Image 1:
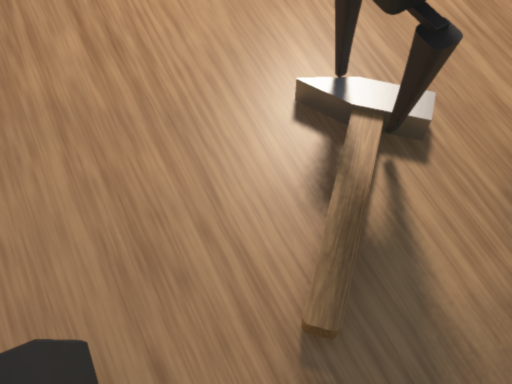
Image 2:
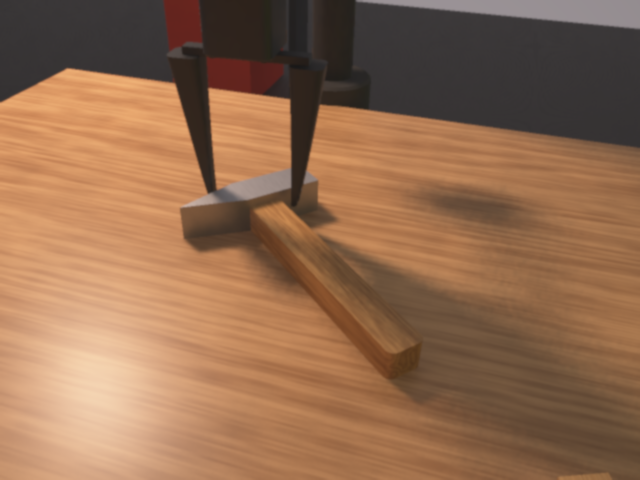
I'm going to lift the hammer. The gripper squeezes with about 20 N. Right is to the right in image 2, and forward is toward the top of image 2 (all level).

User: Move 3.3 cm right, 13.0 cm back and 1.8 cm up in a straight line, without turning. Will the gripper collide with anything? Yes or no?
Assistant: Yes
